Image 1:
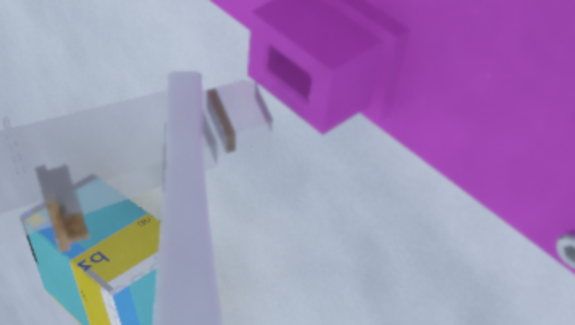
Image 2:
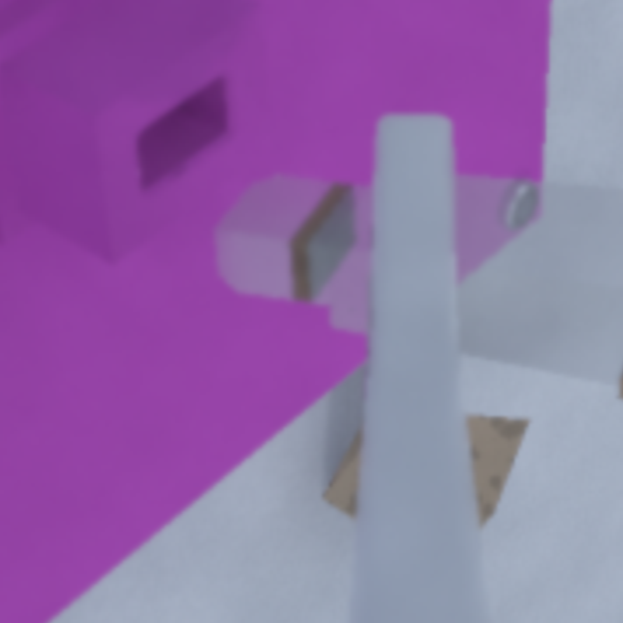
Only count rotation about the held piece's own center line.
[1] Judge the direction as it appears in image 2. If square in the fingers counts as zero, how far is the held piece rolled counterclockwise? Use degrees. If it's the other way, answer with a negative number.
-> -11
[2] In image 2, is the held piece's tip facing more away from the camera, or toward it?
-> Away
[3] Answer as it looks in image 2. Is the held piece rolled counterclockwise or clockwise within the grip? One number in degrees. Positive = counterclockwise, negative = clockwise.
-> -11
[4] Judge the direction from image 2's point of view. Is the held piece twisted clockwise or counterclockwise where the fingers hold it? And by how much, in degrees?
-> Clockwise, 11 deg
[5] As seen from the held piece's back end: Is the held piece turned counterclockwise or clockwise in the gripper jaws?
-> Clockwise
